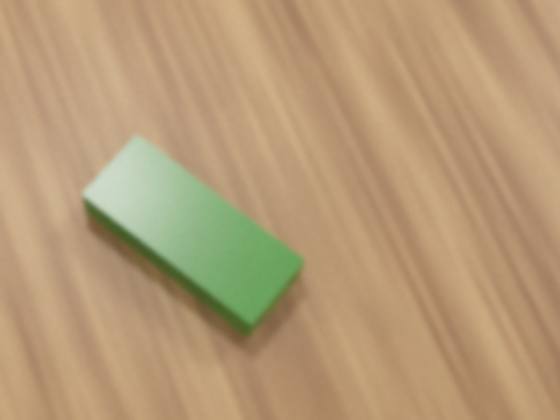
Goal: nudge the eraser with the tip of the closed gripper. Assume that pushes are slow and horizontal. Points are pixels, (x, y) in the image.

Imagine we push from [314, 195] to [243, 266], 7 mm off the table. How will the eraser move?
It slides, and turns clockwise by about 35° (seen from above).
